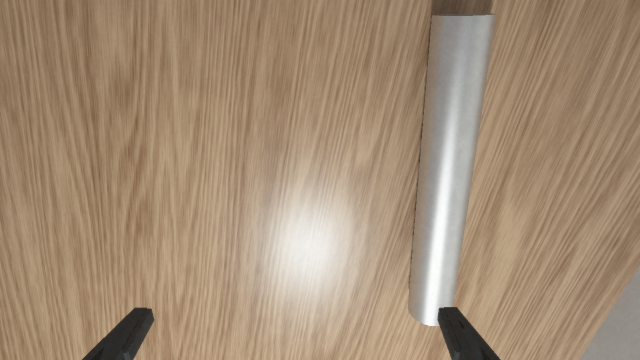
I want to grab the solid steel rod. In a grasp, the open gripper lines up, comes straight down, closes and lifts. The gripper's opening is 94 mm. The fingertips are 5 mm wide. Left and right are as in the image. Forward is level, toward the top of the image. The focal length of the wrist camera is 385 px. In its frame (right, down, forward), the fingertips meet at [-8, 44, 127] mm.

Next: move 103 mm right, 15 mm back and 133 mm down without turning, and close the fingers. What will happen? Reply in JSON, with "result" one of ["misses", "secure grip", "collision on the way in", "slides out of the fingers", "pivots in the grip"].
{"result": "secure grip"}
